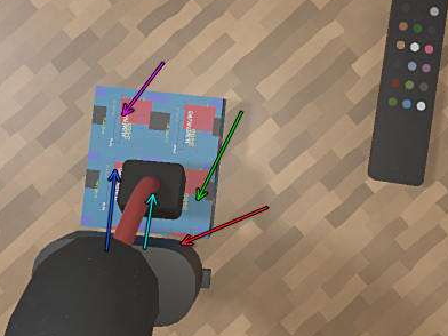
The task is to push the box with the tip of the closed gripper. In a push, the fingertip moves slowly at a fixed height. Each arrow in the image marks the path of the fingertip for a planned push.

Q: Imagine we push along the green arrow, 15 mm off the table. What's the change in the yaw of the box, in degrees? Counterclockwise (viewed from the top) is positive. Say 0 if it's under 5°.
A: -12

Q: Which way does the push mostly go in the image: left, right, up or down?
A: down

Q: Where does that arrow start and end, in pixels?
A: From (241, 112) to (197, 199)
